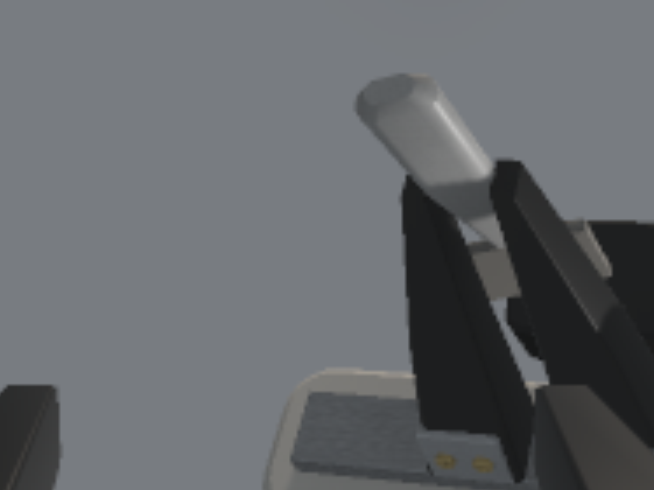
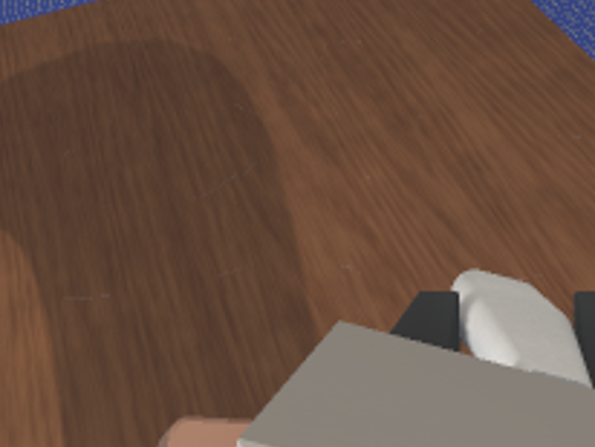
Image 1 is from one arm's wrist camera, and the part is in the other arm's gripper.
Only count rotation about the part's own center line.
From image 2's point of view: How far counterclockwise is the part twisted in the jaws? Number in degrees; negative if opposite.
-15
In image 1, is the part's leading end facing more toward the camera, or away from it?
Toward
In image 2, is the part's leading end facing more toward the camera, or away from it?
Away
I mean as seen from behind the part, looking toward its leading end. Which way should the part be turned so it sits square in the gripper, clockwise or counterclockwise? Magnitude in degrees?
Counterclockwise, 15 deg
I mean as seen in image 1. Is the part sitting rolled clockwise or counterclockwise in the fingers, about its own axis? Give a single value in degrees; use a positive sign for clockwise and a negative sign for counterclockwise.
-15
